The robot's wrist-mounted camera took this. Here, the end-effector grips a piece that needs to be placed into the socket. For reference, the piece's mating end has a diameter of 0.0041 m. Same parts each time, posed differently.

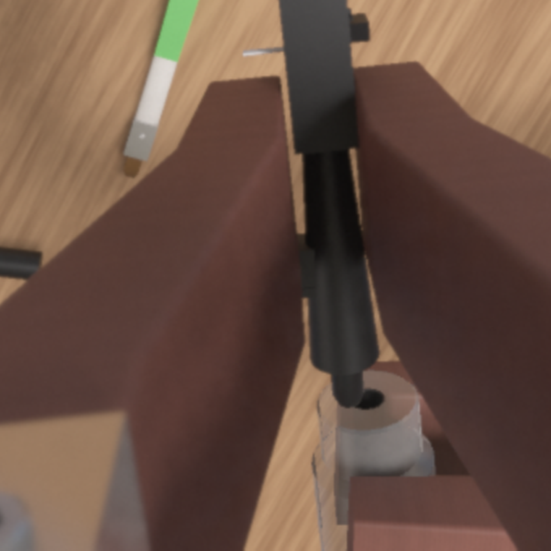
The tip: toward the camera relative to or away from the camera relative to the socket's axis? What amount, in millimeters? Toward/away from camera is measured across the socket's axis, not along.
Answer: toward, 6 mm
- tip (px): (349, 401)
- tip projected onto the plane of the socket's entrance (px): (351, 430)
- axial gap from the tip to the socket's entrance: 4 mm

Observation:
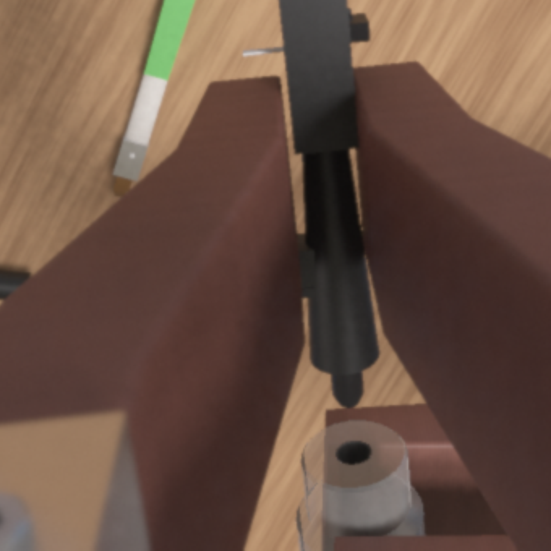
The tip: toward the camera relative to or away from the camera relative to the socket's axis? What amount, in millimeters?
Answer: 0 mm
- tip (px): (349, 401)
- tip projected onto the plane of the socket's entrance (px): (353, 452)
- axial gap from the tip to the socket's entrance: 8 mm

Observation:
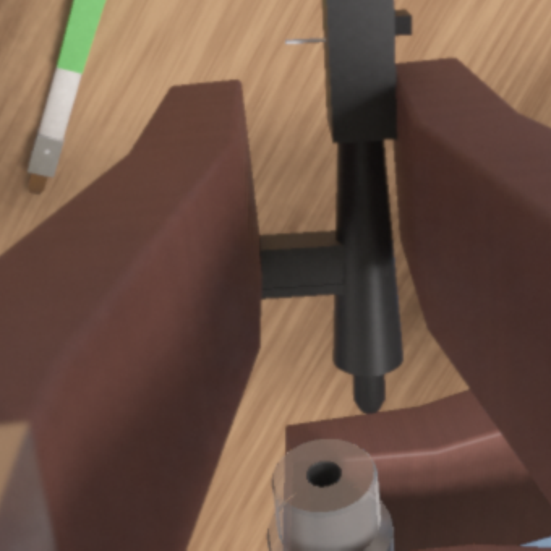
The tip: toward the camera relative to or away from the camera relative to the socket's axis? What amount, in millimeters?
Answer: toward, 2 mm
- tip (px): (369, 408)
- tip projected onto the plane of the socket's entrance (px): (375, 478)
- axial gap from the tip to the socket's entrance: 11 mm

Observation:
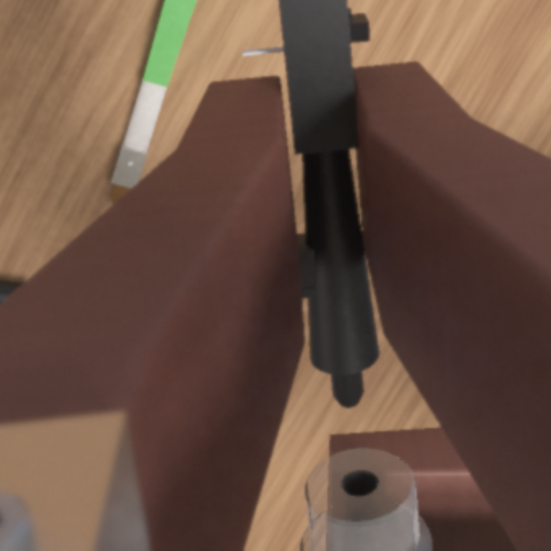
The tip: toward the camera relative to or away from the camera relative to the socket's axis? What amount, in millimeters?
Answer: away, 5 mm
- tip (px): (349, 401)
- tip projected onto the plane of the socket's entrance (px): (354, 454)
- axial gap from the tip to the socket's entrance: 8 mm

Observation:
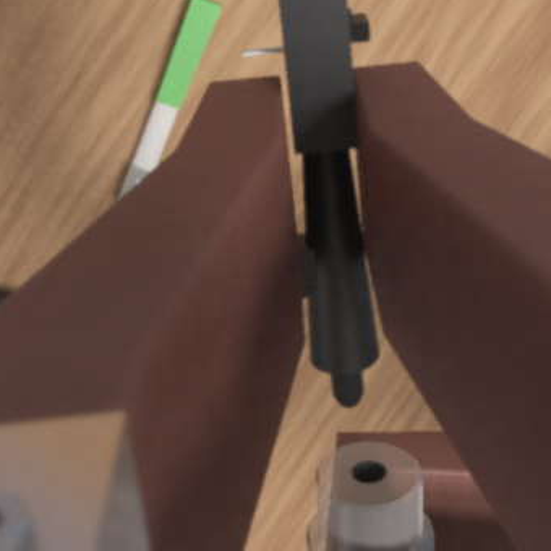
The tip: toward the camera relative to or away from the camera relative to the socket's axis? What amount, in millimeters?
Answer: 0 mm
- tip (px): (349, 401)
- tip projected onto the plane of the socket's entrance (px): (351, 473)
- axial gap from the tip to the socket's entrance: 10 mm

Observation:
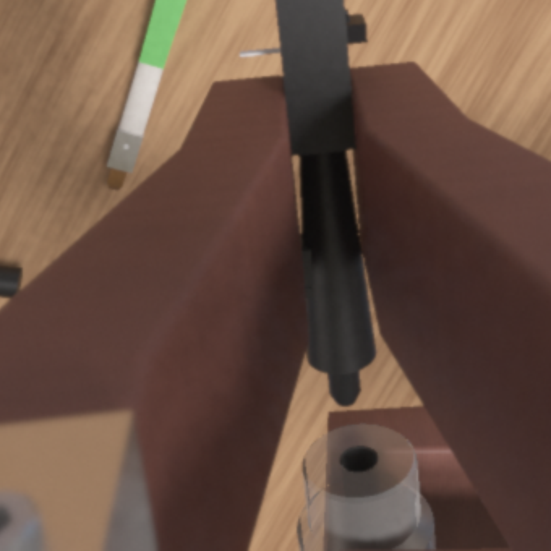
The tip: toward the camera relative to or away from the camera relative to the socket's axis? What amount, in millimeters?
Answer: away, 8 mm
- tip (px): (345, 400)
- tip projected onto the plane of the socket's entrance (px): (347, 416)
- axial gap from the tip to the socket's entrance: 2 mm

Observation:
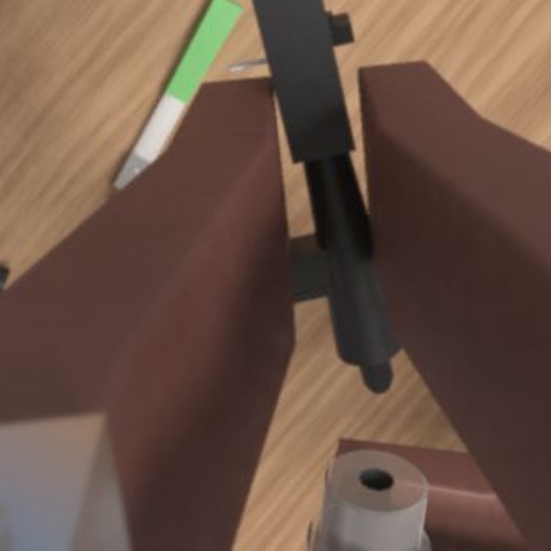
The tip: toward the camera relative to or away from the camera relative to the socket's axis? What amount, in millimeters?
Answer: toward, 1 mm
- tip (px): (380, 387)
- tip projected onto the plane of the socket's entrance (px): (368, 481)
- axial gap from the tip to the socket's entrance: 14 mm

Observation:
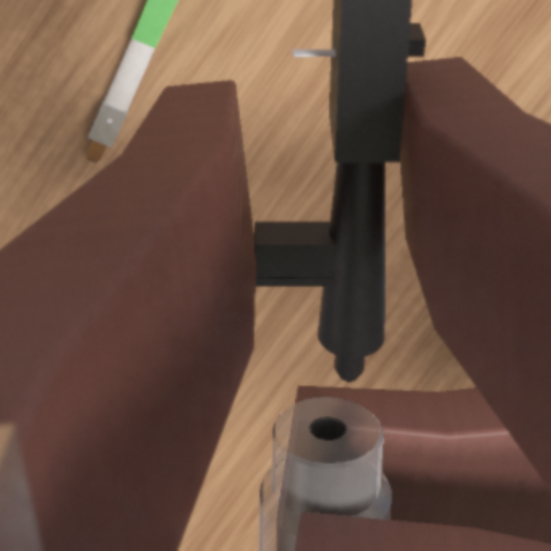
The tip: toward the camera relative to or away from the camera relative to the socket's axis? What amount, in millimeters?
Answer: away, 8 mm
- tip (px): (348, 374)
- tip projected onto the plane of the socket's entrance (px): (348, 389)
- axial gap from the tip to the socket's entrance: 2 mm
